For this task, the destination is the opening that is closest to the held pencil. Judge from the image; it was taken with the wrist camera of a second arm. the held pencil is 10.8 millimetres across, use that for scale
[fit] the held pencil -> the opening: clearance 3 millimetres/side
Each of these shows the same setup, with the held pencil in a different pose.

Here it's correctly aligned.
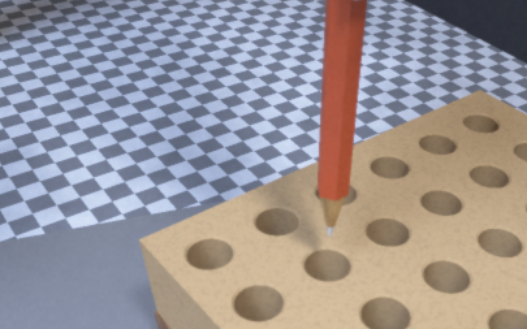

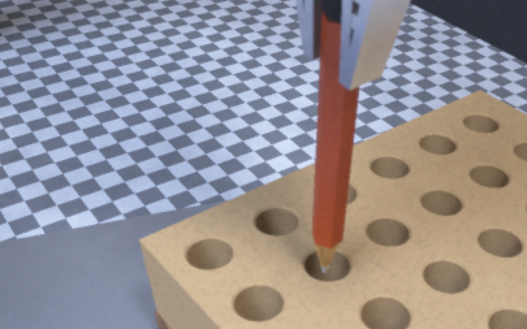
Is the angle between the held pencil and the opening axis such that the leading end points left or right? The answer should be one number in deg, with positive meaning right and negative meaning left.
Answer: 0
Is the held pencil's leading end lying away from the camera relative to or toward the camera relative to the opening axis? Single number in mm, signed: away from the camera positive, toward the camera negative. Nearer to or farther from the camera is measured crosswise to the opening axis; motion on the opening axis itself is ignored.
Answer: -4.9
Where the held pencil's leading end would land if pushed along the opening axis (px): [324, 272]

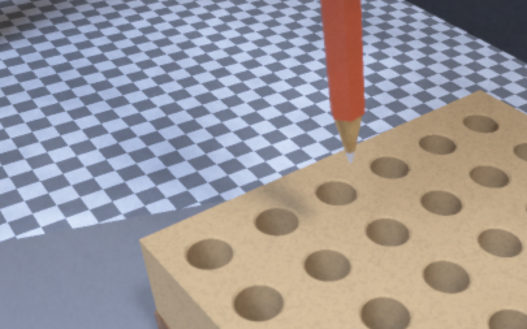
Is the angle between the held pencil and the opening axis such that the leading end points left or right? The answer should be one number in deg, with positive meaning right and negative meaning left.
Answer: 7
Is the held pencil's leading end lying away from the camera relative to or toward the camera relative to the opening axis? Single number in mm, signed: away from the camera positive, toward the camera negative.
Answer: 4.3
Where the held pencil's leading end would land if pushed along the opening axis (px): [341, 256]

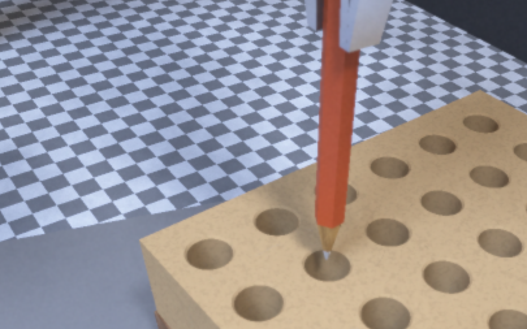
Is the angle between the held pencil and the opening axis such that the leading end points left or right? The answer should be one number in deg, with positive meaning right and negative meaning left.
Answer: 0
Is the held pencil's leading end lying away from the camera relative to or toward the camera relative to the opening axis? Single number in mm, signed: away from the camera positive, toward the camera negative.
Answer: 2.5
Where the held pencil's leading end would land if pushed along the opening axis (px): [326, 258]

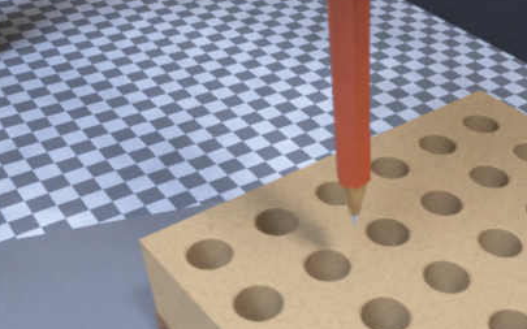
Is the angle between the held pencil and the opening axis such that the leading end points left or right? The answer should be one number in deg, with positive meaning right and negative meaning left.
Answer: 6
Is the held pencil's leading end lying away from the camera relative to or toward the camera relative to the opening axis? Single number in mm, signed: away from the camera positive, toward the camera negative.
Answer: -4.6
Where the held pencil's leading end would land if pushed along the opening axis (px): [349, 274]

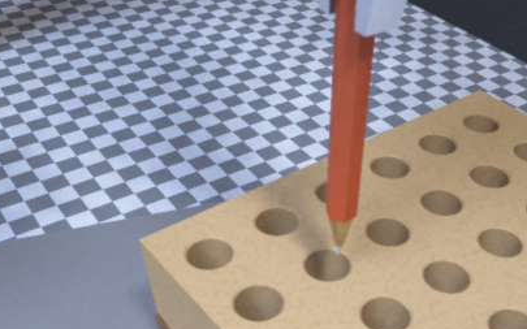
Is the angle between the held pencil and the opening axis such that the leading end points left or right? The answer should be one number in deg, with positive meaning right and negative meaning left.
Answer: 1
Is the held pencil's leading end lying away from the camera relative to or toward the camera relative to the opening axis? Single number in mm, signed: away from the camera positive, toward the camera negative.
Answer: -2.5
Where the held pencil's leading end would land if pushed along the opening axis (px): [336, 269]

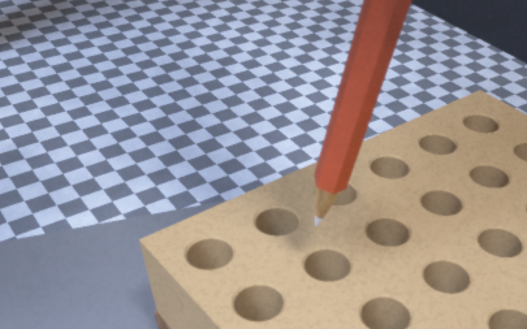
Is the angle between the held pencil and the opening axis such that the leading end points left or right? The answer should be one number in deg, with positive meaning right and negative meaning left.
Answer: -11
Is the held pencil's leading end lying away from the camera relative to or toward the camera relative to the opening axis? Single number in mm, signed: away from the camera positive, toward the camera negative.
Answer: -5.3
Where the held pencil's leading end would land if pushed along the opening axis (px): [314, 272]

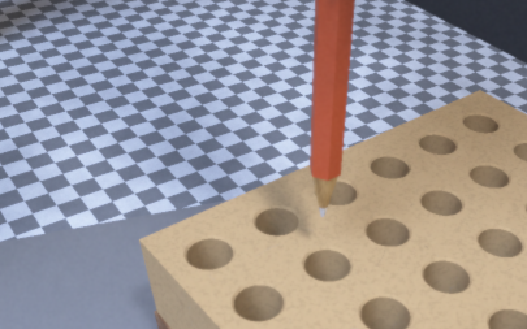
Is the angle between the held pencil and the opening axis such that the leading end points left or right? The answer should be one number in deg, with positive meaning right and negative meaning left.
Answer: 0
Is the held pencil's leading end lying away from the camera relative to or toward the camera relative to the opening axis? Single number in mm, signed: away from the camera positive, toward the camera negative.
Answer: 5.5
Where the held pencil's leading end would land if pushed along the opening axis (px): [320, 252]
